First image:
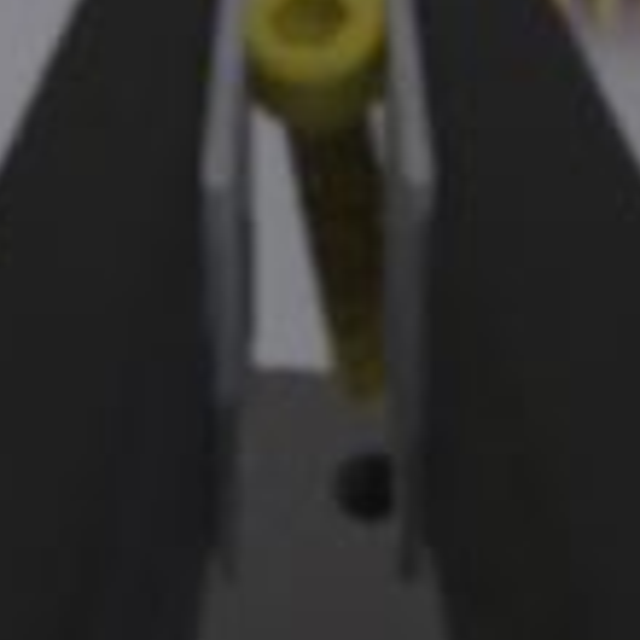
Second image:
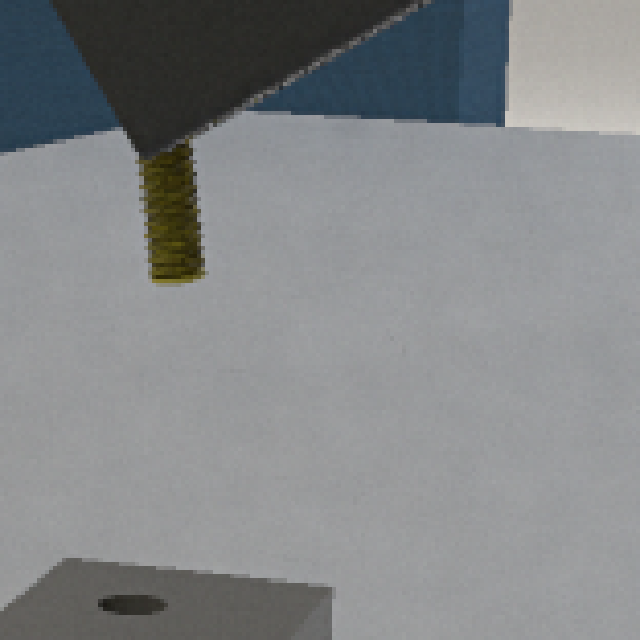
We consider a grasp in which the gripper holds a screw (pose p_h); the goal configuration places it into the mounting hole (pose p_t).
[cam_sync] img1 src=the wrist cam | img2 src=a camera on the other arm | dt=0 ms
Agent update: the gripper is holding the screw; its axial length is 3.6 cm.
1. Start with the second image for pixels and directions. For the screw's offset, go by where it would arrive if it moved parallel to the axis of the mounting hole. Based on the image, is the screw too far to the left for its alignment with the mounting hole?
No

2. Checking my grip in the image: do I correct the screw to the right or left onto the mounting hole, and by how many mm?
Left, 3.4 mm

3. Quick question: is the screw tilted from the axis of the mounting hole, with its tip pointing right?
Yes

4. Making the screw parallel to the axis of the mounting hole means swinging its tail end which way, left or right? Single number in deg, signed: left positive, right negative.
-7
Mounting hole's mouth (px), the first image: (371, 486)
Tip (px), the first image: (372, 373)
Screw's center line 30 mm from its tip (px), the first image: (321, 84)
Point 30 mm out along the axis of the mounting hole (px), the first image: (363, 317)
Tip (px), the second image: (178, 278)
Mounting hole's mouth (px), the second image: (132, 604)
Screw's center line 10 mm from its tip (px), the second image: (165, 160)
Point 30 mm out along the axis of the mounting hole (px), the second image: (136, 261)
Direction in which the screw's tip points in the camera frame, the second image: [0.13, 0.96, 0.25]
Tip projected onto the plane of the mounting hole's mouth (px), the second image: (172, 606)
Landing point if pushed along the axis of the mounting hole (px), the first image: (378, 527)

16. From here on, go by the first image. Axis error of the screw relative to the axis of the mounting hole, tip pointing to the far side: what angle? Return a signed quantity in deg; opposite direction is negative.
-6

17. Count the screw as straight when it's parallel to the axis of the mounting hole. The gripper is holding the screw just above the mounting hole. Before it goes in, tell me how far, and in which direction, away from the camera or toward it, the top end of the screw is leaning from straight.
6 degrees, away from the camera
